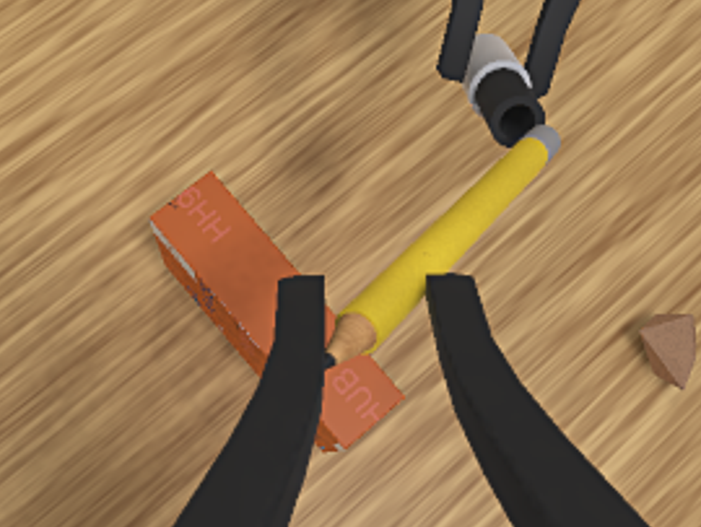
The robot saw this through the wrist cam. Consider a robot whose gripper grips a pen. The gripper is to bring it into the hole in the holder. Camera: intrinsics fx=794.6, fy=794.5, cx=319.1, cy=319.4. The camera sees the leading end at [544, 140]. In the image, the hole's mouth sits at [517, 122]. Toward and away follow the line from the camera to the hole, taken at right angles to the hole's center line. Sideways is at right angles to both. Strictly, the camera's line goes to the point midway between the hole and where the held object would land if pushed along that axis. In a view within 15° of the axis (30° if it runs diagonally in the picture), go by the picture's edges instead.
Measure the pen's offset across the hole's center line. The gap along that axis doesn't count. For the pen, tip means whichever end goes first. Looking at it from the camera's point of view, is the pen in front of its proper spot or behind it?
behind

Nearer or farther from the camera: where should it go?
nearer

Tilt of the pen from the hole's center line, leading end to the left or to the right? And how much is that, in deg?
26° right

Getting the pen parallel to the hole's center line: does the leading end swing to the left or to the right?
Left
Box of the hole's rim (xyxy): [500, 105, 535, 139]
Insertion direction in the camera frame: [0.00, -0.57, 0.82]
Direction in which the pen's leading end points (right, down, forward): [0.52, -0.49, 0.70]
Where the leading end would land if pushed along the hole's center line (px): [534, 124]
